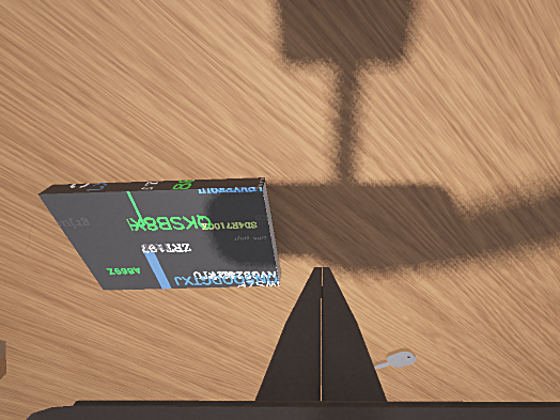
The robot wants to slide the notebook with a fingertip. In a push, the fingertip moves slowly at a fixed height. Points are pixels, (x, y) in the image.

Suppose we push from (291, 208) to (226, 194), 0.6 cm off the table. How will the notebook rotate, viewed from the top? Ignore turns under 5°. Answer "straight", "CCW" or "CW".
CCW
